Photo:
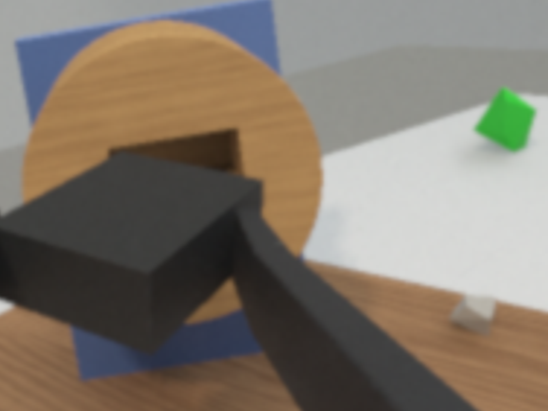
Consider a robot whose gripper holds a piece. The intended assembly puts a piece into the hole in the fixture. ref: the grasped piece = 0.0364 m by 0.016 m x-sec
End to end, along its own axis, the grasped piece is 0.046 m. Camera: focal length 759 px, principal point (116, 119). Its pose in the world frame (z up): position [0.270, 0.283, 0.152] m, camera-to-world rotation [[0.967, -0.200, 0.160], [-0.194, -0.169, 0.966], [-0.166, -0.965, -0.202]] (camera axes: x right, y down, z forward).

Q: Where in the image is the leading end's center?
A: (188, 197)

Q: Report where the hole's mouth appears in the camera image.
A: (176, 166)

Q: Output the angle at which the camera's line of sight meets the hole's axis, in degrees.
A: 16 deg

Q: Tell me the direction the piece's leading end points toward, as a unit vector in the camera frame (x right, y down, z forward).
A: [0.56, -0.27, 0.79]

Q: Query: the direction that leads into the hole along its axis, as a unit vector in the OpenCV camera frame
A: [0.00, -0.20, 0.98]

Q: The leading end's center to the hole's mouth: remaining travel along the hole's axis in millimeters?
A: Can't tell exactly from this far: probably 42 to 65 mm. A closer look would help.

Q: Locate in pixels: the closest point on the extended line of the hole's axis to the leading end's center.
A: (192, 219)

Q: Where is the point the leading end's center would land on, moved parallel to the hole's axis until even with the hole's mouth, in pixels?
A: (173, 148)

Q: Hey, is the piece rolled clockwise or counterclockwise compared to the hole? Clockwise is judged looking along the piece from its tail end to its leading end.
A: clockwise

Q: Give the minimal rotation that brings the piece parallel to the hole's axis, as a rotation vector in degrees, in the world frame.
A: [0, 0, 35]

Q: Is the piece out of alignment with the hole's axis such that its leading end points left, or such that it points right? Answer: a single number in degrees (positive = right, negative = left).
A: 34

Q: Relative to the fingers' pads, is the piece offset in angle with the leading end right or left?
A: right

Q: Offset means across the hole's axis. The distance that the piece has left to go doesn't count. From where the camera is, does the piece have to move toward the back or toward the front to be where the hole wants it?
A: back

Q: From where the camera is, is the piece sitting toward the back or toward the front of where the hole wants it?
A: front

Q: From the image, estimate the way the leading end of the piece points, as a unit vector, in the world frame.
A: [0.72, 0.70, 0.01]
